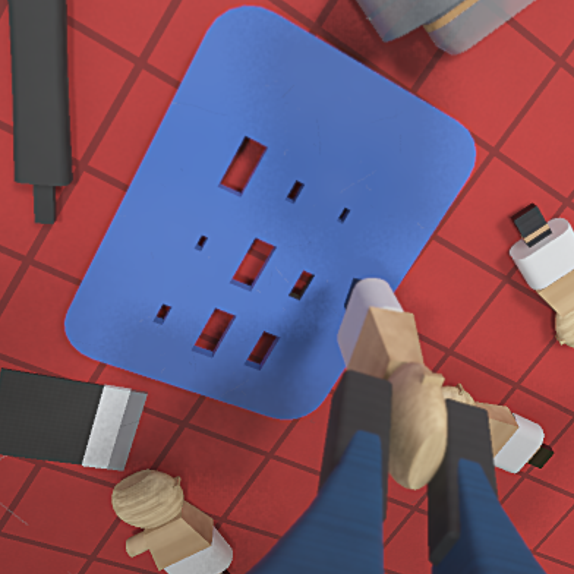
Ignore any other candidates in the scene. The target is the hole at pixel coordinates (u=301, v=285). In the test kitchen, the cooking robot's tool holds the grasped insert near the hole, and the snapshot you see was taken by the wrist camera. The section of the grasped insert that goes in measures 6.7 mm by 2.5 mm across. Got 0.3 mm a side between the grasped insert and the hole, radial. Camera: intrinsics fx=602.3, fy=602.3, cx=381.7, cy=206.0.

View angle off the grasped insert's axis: 32.3°
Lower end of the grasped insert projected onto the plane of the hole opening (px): x=345, y=265
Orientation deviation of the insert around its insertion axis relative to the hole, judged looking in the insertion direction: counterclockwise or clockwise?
counterclockwise
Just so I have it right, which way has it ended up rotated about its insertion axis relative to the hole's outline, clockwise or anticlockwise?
Anticlockwise
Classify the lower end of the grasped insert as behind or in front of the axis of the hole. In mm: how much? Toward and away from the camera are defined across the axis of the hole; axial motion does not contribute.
2.4 mm in front
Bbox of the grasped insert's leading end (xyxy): [343, 276, 364, 306]
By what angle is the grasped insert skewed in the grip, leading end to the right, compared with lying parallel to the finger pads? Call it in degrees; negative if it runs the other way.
-13.3
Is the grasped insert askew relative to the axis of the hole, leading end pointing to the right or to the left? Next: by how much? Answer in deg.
3.2° left
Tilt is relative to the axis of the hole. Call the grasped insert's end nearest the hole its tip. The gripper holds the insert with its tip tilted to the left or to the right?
The tip is tilted to the left.
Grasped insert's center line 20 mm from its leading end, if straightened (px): x=371, y=348
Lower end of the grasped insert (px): x=353, y=292
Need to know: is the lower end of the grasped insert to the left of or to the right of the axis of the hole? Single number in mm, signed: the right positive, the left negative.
10.6
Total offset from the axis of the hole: 10.8 mm
